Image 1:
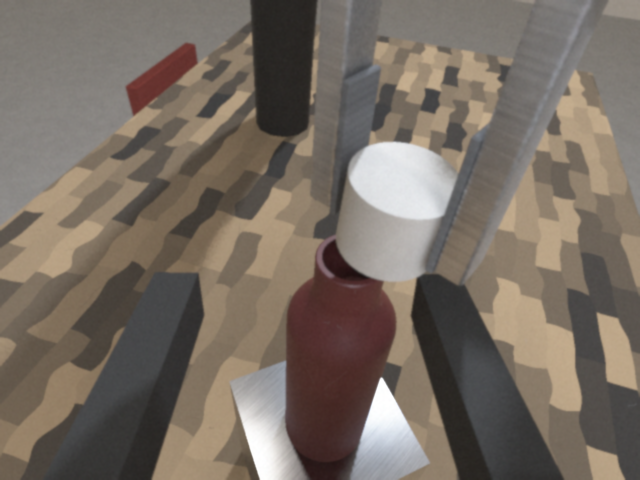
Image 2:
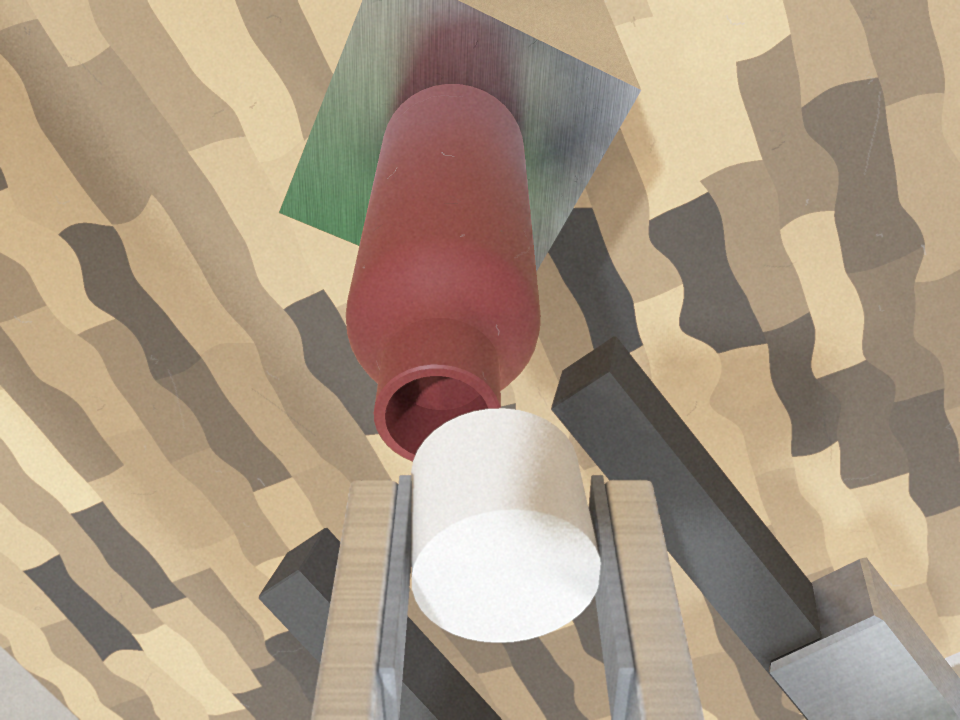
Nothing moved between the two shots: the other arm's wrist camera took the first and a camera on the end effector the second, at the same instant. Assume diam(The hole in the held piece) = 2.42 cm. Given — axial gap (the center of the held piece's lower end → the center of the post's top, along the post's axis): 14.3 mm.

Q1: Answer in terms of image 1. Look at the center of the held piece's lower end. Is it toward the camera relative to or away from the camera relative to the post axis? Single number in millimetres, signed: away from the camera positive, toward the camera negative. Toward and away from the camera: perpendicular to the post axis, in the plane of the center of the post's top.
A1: -4.9

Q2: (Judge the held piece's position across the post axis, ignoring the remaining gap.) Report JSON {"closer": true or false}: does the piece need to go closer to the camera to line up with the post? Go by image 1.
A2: {"closer": false}

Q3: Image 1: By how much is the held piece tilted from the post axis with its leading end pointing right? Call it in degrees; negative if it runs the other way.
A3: -3

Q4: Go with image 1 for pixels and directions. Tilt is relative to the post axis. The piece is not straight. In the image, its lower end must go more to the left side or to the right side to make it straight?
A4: right

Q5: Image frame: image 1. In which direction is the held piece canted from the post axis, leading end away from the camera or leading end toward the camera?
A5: Away

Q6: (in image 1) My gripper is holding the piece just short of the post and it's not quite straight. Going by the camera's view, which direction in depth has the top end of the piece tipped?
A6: Toward the camera
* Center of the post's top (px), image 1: (351, 257)
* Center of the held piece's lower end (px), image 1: (385, 241)
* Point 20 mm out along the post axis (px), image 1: (359, 208)
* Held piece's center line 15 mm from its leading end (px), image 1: (398, 201)
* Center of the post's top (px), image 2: (437, 418)
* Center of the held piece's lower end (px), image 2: (494, 474)
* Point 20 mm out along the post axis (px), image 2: (432, 495)
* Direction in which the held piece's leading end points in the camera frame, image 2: [-0.06, -0.57, 0.82]
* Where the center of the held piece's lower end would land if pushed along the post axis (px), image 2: (493, 420)
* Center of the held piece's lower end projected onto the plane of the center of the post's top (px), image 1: (377, 275)
